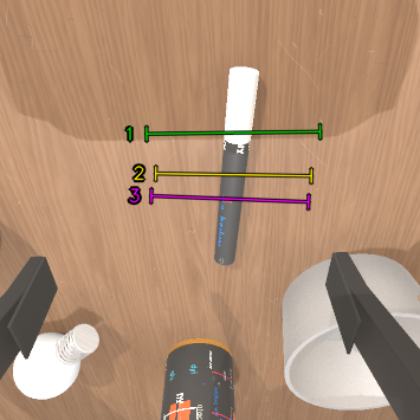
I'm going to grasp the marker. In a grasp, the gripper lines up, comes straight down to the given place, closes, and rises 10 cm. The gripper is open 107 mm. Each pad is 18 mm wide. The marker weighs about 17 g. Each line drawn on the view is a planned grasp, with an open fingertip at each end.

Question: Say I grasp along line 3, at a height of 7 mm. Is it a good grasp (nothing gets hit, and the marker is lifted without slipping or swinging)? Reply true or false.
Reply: true
